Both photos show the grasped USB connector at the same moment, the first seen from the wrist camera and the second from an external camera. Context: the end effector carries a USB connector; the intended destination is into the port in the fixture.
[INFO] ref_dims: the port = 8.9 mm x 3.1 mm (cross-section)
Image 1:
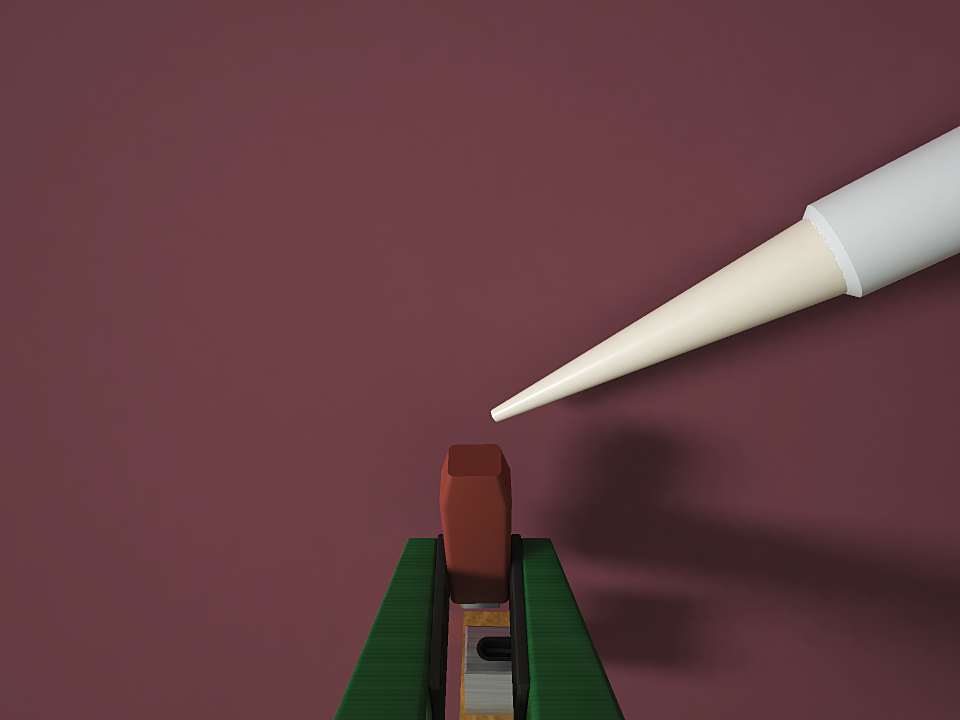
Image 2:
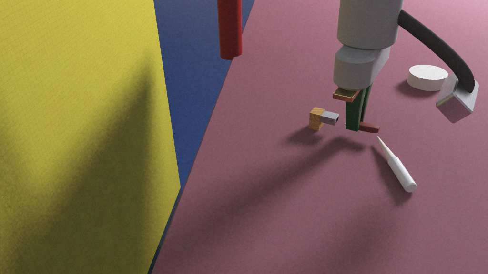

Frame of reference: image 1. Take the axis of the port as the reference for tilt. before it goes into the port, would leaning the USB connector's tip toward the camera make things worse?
no

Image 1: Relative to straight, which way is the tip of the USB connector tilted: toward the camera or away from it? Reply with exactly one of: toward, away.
away

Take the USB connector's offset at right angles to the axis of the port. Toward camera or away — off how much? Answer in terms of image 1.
4.0 mm away from the camera.

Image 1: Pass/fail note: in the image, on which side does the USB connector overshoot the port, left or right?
Left

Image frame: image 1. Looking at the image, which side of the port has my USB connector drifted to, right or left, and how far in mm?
Left, 4.6 mm
